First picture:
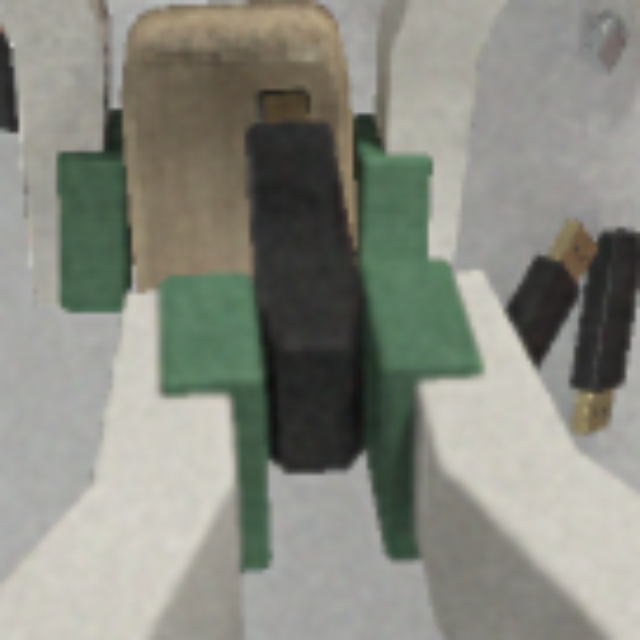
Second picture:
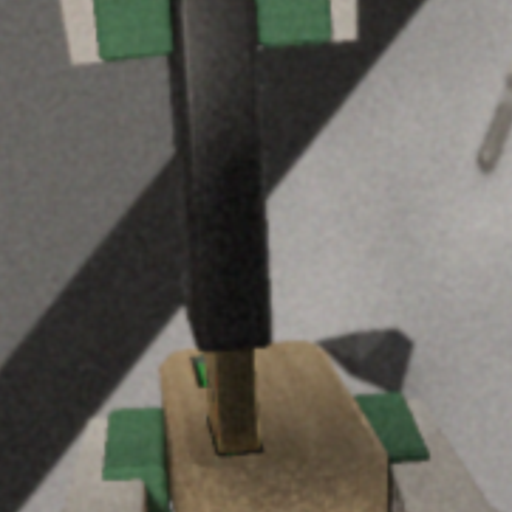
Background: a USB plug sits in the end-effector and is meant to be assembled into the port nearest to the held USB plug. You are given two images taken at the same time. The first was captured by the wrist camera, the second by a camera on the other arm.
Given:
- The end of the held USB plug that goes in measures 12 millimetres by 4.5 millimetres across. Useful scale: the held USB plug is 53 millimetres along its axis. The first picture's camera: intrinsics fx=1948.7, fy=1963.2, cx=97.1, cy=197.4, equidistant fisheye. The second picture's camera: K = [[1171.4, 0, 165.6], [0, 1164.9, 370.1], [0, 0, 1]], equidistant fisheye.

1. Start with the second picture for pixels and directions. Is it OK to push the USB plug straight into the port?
Yes. It's lined up and straight, so guide it straight in.
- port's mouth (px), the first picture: (285, 150)
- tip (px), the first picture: (286, 150)
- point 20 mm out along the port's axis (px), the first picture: (294, 232)
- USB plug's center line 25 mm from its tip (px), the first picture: (298, 255)
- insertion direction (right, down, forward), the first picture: [0.05, -0.39, 0.92]
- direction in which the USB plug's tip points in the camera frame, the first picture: [0.05, -0.39, 0.92]
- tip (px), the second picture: (233, 432)
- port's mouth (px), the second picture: (233, 432)
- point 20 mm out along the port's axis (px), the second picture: (224, 260)
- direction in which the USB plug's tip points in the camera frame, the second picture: [0.07, 0.94, 0.34]
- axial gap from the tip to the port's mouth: 0.2 mm
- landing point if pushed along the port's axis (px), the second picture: (233, 433)
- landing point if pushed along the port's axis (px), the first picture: (286, 149)
